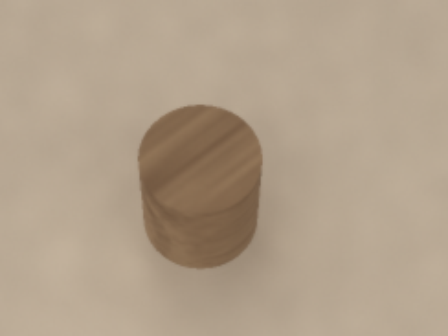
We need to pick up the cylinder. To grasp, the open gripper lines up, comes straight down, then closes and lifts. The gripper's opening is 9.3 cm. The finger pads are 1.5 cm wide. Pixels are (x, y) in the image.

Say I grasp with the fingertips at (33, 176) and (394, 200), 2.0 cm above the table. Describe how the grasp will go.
It's held firmly, and lifts cleanly.
